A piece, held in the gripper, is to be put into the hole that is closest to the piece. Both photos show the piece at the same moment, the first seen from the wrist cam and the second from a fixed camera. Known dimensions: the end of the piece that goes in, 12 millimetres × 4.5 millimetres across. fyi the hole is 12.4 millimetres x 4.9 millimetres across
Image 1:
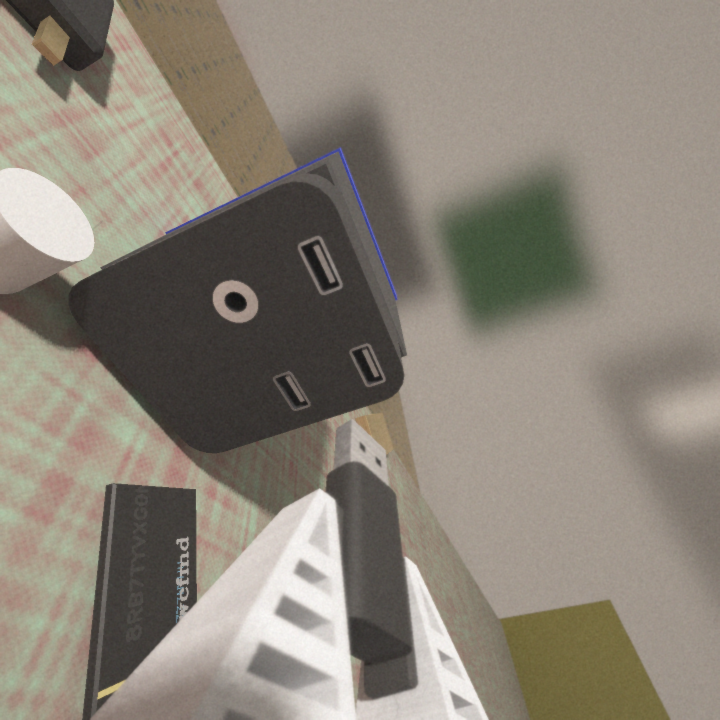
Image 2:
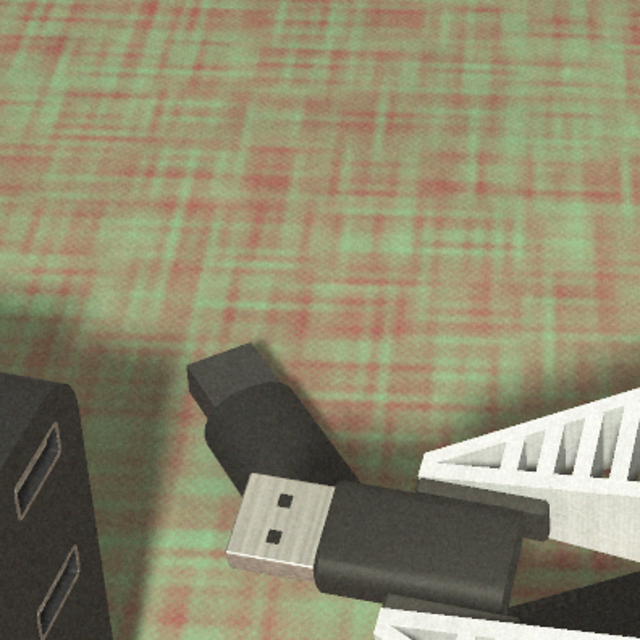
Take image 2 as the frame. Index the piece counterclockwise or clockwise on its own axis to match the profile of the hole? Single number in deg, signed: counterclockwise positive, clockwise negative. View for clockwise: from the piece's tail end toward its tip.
-16

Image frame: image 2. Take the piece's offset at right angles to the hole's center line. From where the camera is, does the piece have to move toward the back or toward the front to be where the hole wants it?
front

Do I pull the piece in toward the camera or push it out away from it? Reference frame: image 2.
Pull it in toward the camera, 1.6 mm.

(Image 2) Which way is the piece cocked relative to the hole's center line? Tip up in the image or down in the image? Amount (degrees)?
1° down

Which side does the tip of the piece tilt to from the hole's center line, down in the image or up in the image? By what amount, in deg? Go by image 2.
1° down

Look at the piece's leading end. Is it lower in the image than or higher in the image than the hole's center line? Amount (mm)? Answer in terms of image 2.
1.3 mm lower

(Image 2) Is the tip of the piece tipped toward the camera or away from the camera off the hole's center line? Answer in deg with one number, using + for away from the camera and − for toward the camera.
-1
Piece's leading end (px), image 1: (361, 439)
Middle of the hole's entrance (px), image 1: (367, 366)
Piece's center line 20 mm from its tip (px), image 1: (362, 524)
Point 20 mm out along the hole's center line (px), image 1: (369, 412)
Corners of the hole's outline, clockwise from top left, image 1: (351, 351), (367, 345), (383, 380), (368, 385)
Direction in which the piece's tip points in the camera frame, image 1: [0.00, -0.53, 0.85]
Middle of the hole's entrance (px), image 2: (38, 470)
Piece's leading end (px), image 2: (239, 519)
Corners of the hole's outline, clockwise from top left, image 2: (55, 425), (59, 451), (21, 516), (16, 490)
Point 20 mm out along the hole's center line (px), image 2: (180, 497)
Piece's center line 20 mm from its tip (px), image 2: (387, 545)
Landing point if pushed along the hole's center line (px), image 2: (40, 481)
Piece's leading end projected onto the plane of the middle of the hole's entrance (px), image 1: (361, 368)
